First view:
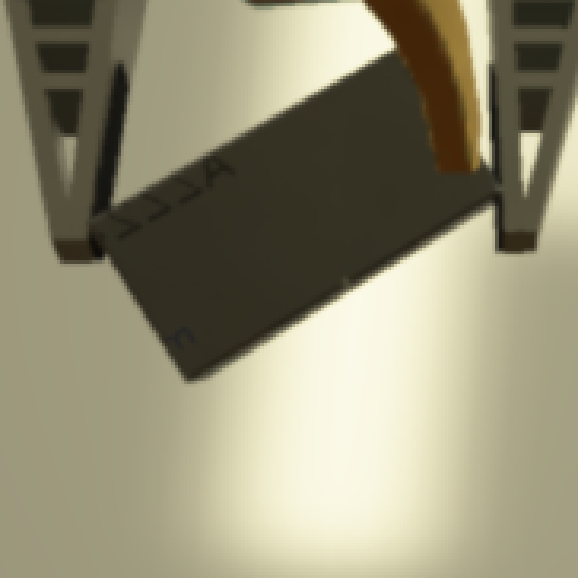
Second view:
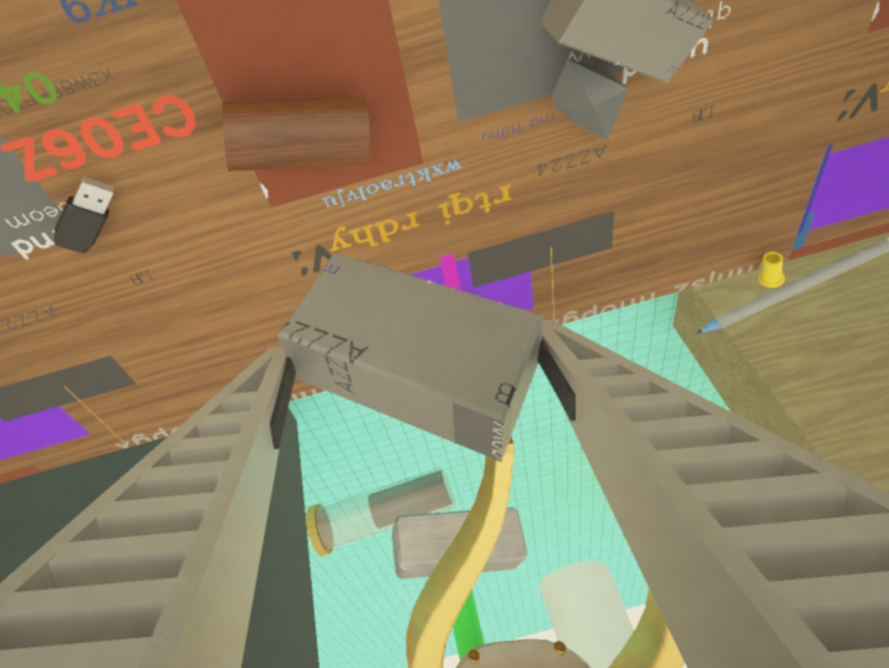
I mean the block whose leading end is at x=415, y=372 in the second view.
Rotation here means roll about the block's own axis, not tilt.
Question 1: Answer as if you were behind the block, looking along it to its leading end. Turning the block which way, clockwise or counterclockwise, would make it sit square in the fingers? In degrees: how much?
counterclockwise, 30°
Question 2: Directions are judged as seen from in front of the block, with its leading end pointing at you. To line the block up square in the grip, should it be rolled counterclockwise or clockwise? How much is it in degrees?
clockwise, 30°
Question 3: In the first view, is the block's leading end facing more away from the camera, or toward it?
toward
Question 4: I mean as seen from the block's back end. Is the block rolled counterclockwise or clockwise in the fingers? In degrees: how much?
clockwise, 30°
